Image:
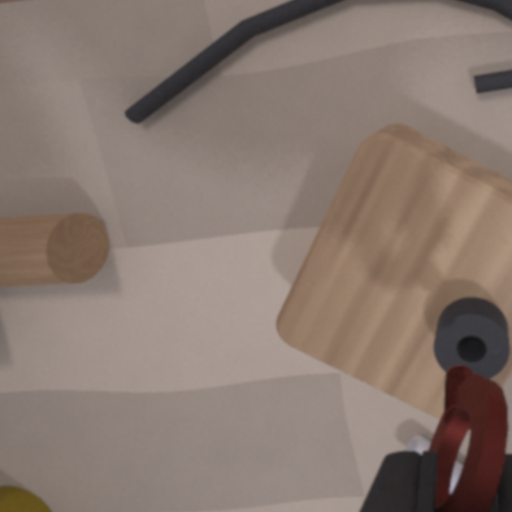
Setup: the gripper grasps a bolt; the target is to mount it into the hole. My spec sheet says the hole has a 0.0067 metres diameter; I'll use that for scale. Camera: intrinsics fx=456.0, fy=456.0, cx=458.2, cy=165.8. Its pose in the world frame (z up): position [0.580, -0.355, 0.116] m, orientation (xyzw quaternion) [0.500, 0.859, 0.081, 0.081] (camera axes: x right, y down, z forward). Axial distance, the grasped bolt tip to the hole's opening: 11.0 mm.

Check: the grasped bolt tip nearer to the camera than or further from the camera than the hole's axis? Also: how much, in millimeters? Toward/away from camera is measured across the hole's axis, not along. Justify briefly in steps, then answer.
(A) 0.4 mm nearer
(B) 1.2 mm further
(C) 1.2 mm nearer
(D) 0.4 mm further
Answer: Leading end at x=459, y=376, hole at x=471, y=349
Gap along the axis ≈ 11.0 mm
Pushed straight in, it lands at x=462, y=343
Its miss has a component of 4.6 px nearer to the camera
Scale that way ≈ 4.0 px/mm
Offset = 4.6 / 4.0 = 1.2 mm
Answer: C

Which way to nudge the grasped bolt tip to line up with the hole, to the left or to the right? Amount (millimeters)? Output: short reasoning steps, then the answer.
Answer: Leading end at x=459, y=376, hole at x=471, y=349
Gap along the axis ≈ 11.0 mm
Pushed straight in, it lands at x=462, y=343
Its miss has a component of 9.1 px to the left
Scale that way ≈ 4.52 px/mm
Offset = 9.1 / 4.52 = 2.0 mm
Answer: Right, 2.0 mm

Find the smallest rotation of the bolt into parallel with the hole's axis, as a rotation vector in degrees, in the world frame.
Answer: [3, 1, 0]

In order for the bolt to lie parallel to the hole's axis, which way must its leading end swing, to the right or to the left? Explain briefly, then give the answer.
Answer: Leading end at x=459, y=376
20 mm back along its center line: x=460, y=465
If it were straight, that would be at x=452, y=463
The difference has a component of 7.3 px to the right
At about 6.45 px/mm, that's 7.3 / 6.45 = 1.1 mm
Its back end leans asin(1.1 / 20) = 3° that way, so its leading end points to the left
Answer: Right

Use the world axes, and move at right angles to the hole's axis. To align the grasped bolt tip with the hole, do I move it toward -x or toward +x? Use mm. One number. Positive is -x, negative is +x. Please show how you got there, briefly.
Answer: Move to the right ≈ 2.0 mm, along [-0.44, 0.90, 0.00]
Move further from the camera ≈ 1.2 mm, along [0.90, 0.44, 0.00]
x: 2.0 × -0.44 + 1.2 × 0.9 = 0.2 mm
Answer: -0.2

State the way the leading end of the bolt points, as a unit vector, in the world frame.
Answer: [0.01, -0.06, -1.00]

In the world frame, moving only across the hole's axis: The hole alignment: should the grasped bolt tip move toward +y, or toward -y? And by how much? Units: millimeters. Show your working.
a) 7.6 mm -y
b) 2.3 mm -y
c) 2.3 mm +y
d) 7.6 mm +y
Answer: Move to the right ≈ 2.0 mm, along [-0.44, 0.90, 0.00]
Move further from the camera ≈ 1.2 mm, along [0.90, 0.44, 0.00]
y: 2.0 × 0.9 + 1.2 × 0.44 = 2.3 mm
Answer: c

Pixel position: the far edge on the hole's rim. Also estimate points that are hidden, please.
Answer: x=470, y=362

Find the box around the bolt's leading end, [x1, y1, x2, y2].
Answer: [445, 364, 474, 389]

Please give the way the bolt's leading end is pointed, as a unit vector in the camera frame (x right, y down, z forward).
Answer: [0.00, -0.24, 0.97]

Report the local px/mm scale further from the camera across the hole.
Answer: 4.0
